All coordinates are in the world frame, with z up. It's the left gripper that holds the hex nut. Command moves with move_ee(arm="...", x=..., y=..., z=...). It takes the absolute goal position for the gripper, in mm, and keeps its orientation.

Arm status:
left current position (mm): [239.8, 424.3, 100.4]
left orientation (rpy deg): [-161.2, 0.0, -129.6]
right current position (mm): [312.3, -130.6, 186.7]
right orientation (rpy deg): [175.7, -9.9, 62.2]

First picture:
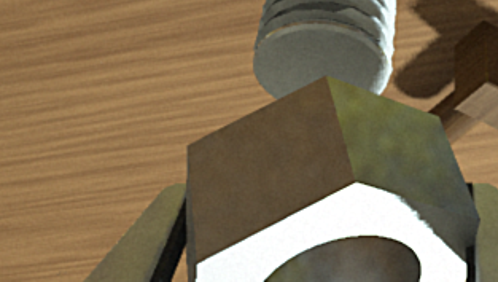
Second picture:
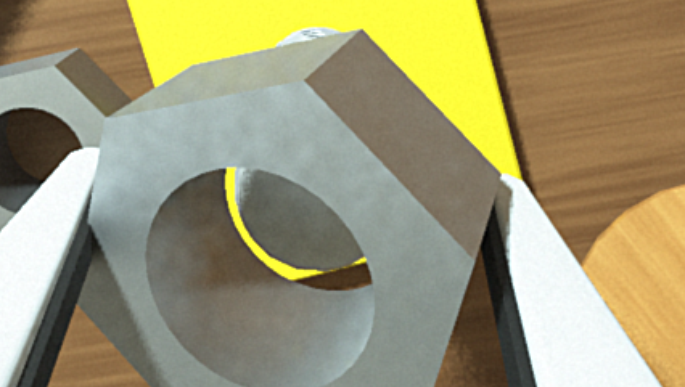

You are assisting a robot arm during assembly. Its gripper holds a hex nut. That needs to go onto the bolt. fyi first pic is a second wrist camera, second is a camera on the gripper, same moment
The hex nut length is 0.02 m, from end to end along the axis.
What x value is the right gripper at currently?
312.3 mm
